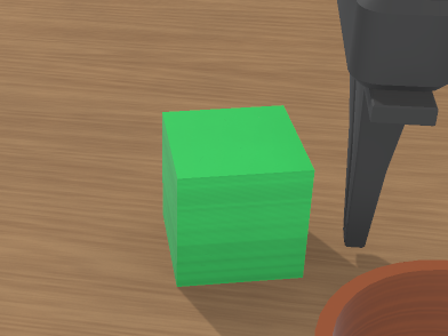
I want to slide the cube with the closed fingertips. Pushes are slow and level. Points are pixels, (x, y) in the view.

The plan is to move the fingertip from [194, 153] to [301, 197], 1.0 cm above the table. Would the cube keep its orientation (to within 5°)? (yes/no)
no
